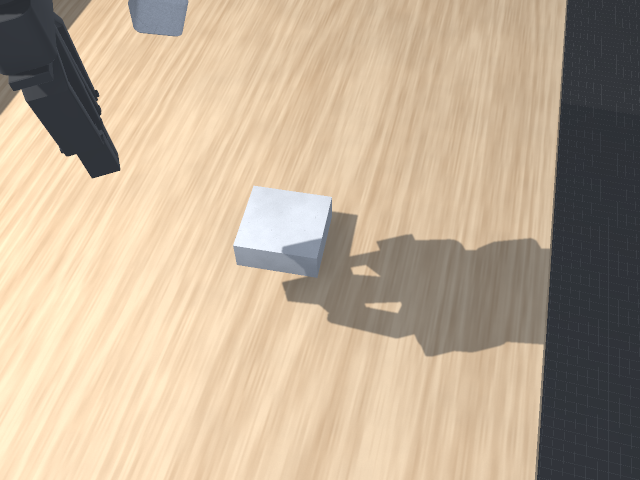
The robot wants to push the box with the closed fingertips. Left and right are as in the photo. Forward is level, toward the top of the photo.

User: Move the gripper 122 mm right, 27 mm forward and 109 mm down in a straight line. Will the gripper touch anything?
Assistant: No
